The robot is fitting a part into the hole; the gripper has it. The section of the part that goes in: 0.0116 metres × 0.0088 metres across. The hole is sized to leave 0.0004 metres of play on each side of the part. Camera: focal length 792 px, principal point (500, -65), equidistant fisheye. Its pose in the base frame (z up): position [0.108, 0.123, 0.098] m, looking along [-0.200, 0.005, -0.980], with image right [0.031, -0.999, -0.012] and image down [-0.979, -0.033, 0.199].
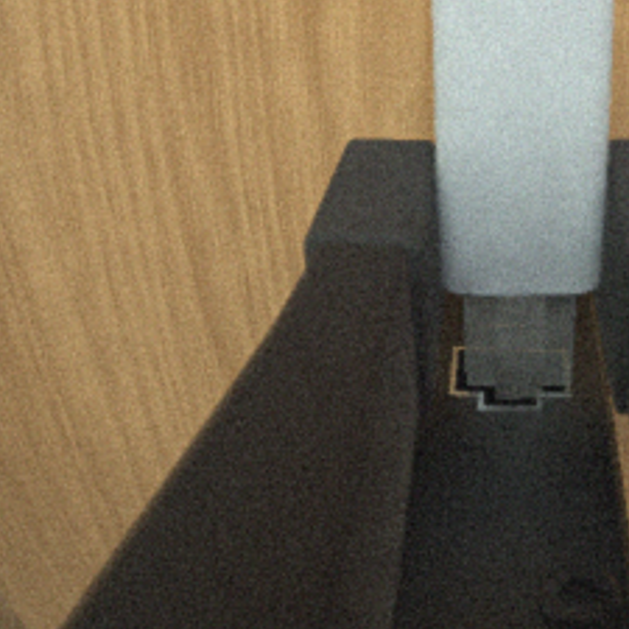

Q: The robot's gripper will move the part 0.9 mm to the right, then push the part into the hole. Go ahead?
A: No. That move goes the wrong way. Swing the part's rear end 2° toward the viewer, pivoting on its tip. Move the part 0.9 mm to the left. Then guide it straight in.
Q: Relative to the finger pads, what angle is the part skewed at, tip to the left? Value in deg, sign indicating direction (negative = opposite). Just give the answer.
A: 0
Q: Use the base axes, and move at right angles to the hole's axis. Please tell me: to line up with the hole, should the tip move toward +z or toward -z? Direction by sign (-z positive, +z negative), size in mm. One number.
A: 0.0
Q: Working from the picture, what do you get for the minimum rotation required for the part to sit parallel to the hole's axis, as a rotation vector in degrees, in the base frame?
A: [0, -2, -1]
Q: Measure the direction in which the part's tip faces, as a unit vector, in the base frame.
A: [-1.00, -0.03, 0.04]
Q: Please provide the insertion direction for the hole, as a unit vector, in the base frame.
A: [-1.00, -0.01, 0.00]
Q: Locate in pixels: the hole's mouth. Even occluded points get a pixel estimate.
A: (510, 371)
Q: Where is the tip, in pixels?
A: (518, 369)
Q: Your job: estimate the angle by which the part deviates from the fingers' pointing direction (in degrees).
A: 90°
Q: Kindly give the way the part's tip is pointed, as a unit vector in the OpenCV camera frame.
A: [0.00, 0.99, 0.16]
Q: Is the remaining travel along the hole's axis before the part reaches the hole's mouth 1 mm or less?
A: yes
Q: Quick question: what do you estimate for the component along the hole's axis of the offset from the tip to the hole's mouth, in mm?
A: 0.4 mm
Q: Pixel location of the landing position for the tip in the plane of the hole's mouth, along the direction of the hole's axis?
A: (518, 372)
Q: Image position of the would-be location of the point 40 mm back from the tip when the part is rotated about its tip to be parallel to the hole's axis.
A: (530, 47)
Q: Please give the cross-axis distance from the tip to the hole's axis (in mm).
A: 0.9 mm
